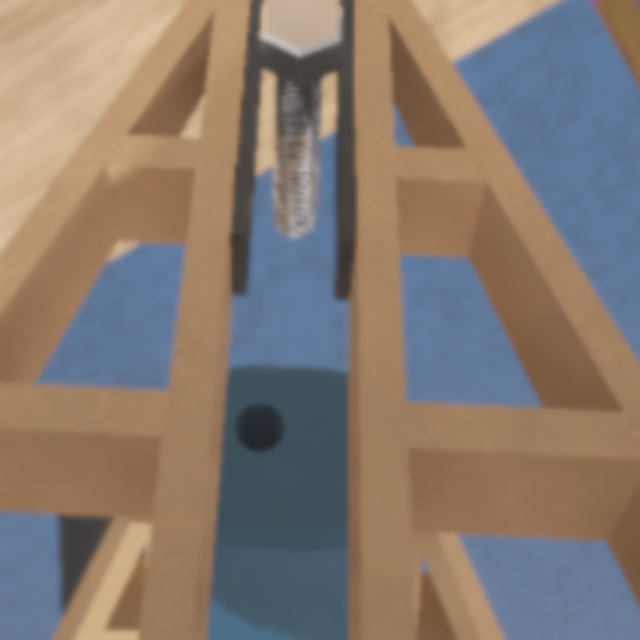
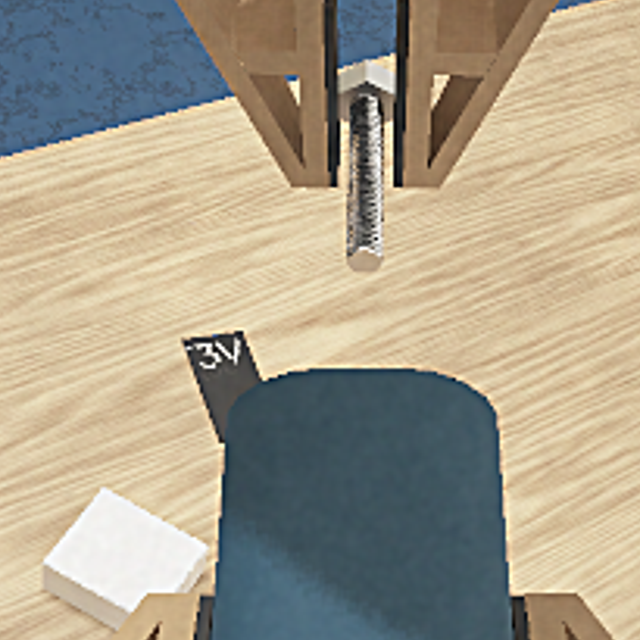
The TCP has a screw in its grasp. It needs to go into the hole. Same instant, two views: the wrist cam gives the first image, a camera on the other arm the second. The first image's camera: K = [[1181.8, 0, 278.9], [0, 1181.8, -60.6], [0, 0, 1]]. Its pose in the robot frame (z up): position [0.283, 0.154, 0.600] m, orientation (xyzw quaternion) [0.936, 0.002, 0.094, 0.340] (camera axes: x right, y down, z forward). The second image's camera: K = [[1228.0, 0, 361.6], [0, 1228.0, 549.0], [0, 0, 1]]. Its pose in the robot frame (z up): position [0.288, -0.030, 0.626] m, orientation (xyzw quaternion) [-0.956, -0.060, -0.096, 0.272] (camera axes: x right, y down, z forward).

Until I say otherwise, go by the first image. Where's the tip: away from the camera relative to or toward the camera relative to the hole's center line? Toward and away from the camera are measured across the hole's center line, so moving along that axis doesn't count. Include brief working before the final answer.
The first image: tip at (293, 220), hole at (260, 427)
The second image: tip at (364, 262), hole at (331, 440)
Let g be the gap along the axis, d the offset away from the first image's camera, and s the offset to the right in the first image
s ≈ 3.2 mm
In the first image it looks 17.7 mm out along the axis: 0.45 g + 0.89 d - 0.02 s = 17.7
In the second image it looks 18.6 mm out along the axis: 0.81 g - 0.58 d - 0.01 s = 18.6
Solving: g = 27.4 mm, d = 6.1 mm
=> Away

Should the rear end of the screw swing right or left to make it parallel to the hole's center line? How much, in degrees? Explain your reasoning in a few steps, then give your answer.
Tip at (293, 220)
20 mm back along its center line: (299, 78)
If it were straight, that would be at (296, 73)
The difference has a component of 2.5 px right
At about 12.25 px/mm, that's 2.5 / 12.25 = 0.2 mm
Its rear end leans asin(0.2 / 20) = 1° that way, so its tip points left
=> Left, 1 degree
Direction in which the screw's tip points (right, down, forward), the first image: [-0.01, 0.74, 0.68]
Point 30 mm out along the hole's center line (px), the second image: (335, 198)
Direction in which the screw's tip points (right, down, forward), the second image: [-0.01, 0.87, -0.48]
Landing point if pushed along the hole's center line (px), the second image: (364, 479)
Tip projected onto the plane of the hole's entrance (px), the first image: (290, 372)
